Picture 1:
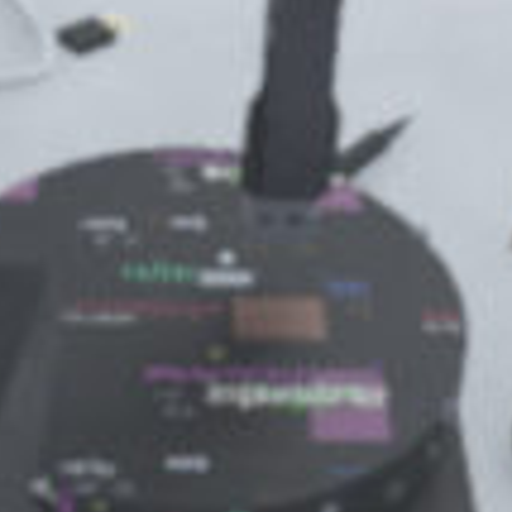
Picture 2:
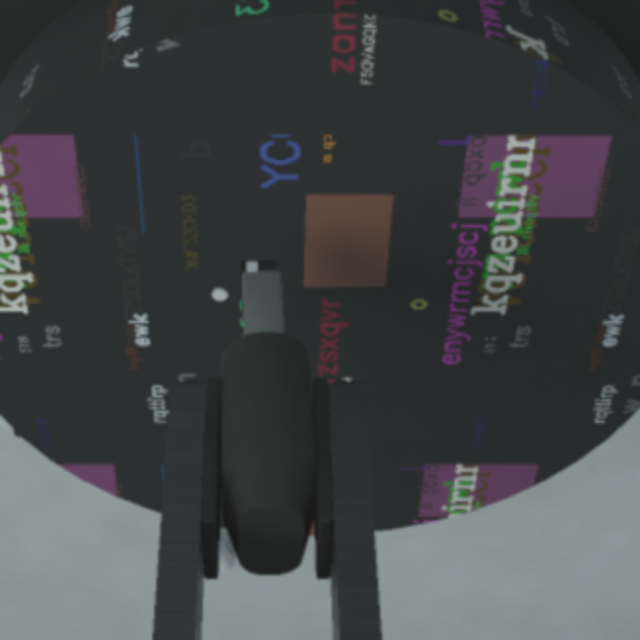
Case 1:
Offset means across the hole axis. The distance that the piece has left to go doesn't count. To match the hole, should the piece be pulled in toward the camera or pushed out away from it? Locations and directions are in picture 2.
Pushed out

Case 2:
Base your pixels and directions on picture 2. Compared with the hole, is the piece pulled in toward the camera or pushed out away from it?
Pulled in

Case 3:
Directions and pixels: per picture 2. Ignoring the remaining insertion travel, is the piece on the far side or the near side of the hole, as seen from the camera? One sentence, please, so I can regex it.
It is on the near side.

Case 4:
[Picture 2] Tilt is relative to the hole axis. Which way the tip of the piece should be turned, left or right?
It should be turned to the right.

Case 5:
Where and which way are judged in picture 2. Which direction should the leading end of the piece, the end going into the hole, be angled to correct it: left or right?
right

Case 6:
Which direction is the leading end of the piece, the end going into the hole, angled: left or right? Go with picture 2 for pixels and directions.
left

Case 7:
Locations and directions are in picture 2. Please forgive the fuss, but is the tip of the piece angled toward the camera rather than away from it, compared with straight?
No

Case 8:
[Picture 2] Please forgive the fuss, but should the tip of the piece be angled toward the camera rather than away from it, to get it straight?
Yes
